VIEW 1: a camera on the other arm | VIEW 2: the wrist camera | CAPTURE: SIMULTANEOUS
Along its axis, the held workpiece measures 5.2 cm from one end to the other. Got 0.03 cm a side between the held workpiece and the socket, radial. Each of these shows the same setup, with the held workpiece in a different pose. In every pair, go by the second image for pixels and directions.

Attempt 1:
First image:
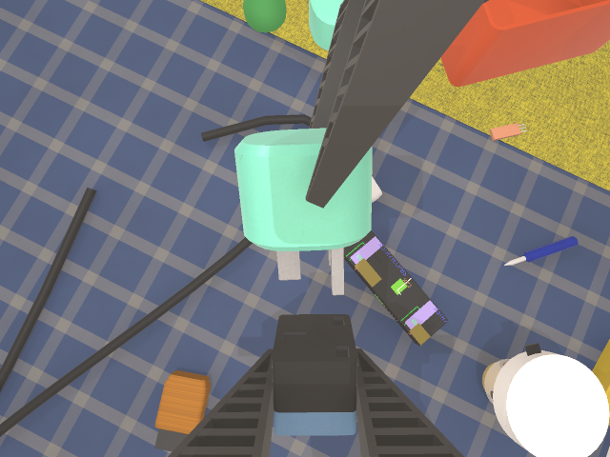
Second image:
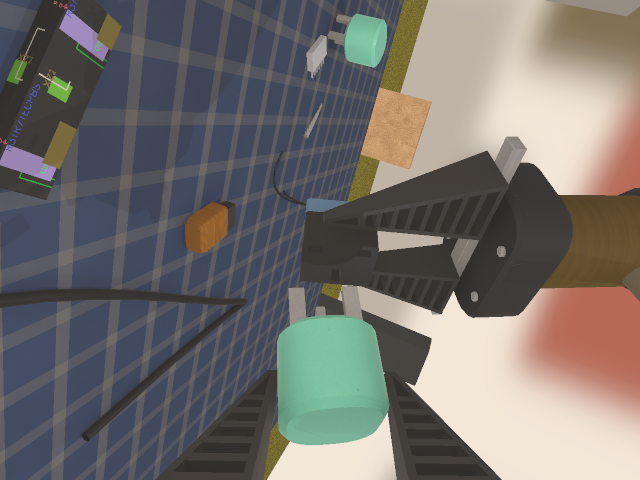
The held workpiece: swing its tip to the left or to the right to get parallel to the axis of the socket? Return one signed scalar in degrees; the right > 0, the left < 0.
+7
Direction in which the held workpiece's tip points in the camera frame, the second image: [-0.10, -0.75, 0.66]

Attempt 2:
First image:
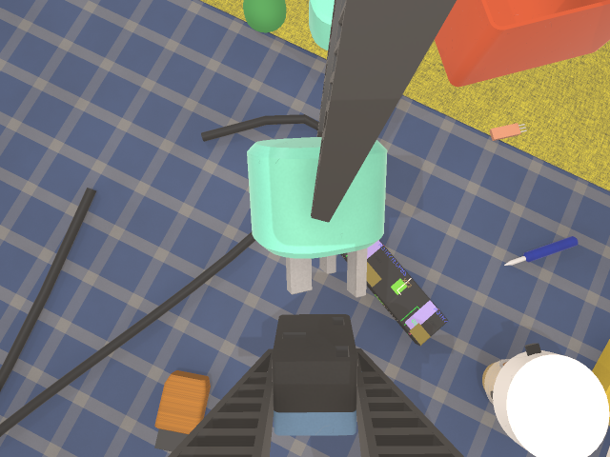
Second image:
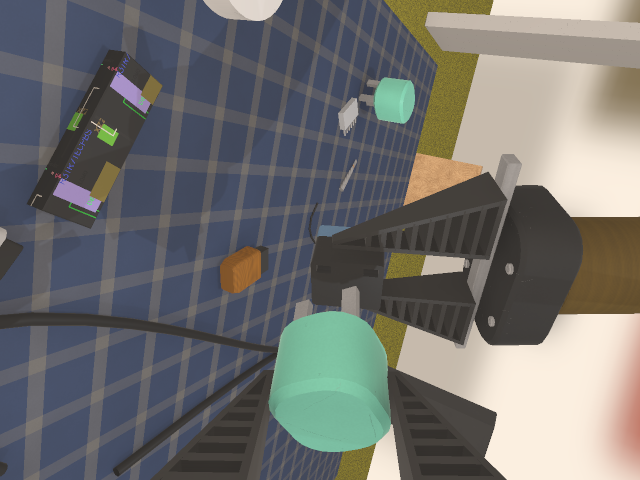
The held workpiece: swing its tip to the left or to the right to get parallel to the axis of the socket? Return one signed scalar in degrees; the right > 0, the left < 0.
+3
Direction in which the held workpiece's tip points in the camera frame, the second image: [0.06, -0.61, 0.79]

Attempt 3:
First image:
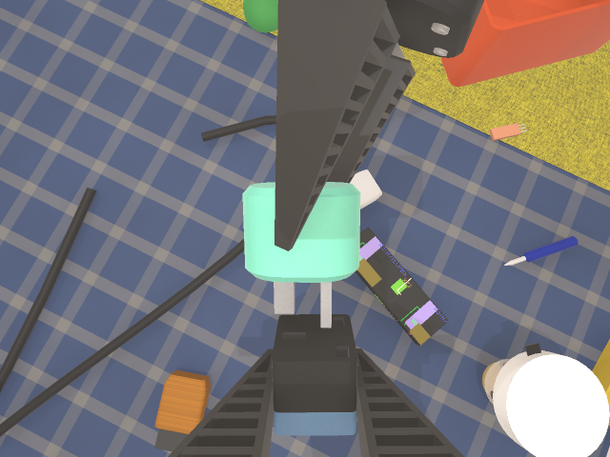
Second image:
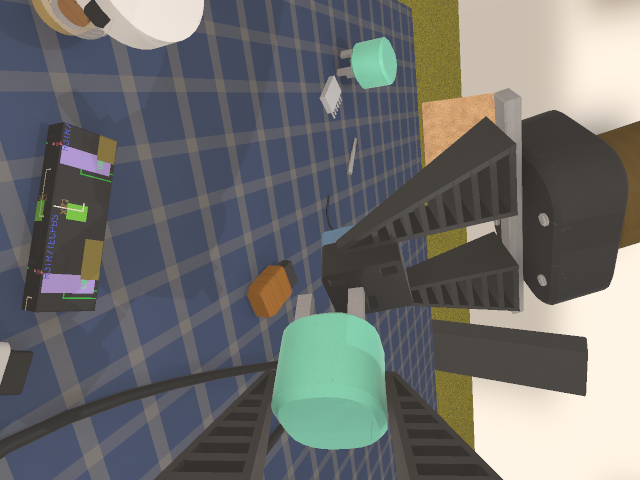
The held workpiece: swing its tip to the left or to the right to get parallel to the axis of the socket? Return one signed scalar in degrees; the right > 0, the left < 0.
-4
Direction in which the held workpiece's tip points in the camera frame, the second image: [0.06, -0.66, 0.75]

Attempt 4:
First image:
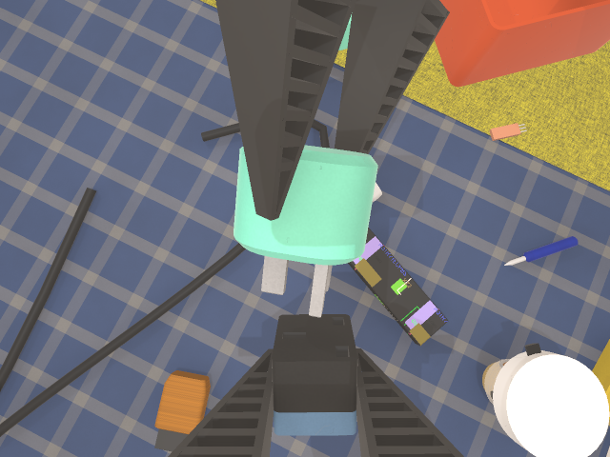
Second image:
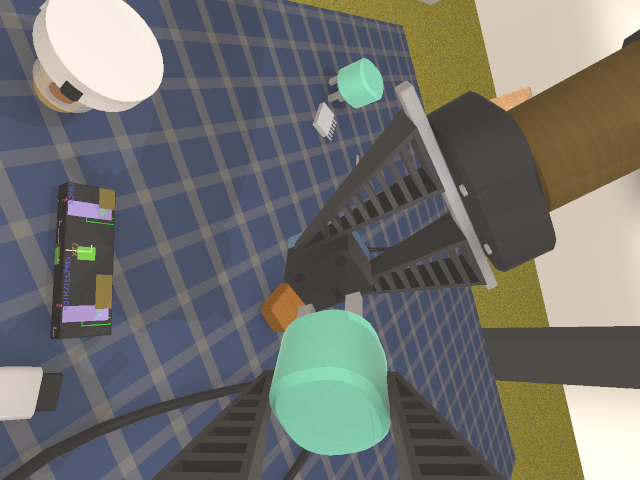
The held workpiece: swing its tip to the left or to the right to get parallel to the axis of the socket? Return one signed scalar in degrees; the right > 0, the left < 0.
-4
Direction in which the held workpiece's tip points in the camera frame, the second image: [0.08, -0.50, 0.86]

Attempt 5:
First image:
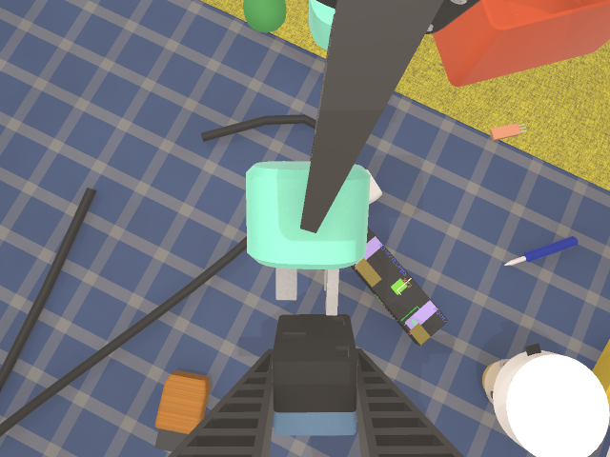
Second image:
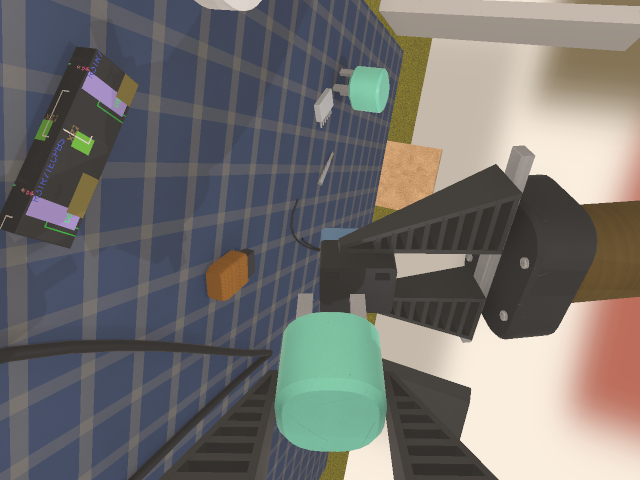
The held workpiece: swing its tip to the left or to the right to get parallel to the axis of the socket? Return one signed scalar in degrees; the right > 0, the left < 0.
0
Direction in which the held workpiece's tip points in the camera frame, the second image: [0.01, -0.60, 0.80]
